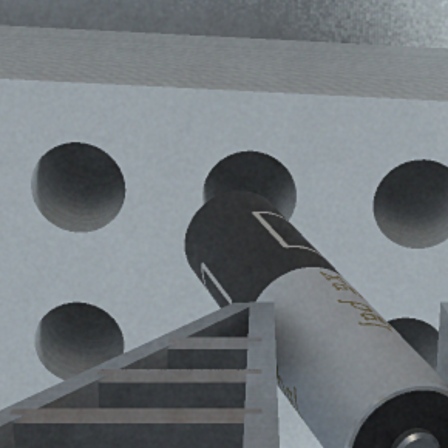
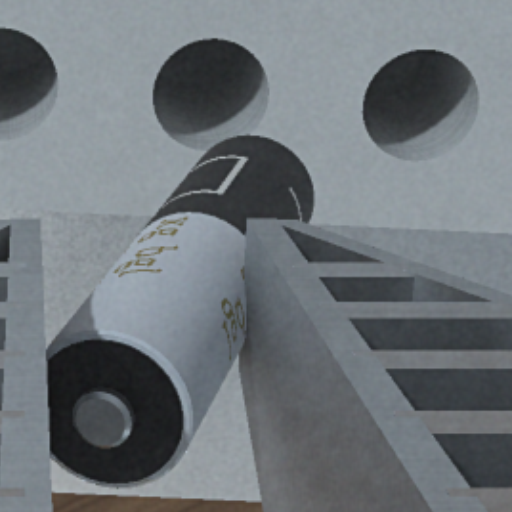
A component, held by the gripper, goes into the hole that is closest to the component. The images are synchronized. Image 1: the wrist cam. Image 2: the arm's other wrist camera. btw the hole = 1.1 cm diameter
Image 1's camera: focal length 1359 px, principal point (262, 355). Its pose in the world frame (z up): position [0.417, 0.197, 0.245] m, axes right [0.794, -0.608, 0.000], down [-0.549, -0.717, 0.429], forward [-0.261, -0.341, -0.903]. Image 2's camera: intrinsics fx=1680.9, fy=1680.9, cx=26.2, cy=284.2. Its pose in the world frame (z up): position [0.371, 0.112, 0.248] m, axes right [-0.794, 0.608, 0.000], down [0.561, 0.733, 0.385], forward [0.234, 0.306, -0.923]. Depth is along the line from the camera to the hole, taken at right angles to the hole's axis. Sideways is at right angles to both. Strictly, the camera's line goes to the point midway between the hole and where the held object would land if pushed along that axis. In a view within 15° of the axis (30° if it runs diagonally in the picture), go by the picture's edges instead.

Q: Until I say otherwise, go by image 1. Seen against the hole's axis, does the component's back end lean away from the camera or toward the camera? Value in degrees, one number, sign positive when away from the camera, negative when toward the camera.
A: 0
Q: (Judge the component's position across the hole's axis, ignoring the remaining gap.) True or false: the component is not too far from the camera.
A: True
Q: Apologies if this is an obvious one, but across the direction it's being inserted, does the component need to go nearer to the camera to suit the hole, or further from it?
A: further
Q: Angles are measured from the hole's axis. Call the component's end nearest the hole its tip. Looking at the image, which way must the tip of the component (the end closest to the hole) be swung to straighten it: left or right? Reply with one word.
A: right
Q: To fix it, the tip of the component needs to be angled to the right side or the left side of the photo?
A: It needs to be angled to the right side.
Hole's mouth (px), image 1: (249, 196)
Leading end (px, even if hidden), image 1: (233, 238)
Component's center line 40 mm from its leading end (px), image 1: (389, 422)
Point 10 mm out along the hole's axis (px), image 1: (248, 226)
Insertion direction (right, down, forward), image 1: [0.00, -0.43, 0.90]
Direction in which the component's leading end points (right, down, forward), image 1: [-0.32, -0.43, 0.85]
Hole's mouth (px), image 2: (210, 95)
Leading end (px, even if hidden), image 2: (252, 194)
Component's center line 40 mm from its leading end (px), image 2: (124, 386)
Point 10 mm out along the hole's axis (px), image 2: (222, 127)
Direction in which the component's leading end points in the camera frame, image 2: [0.32, -0.35, 0.88]
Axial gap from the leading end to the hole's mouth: 21 mm
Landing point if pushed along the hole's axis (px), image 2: (225, 121)
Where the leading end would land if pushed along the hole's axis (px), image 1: (236, 175)
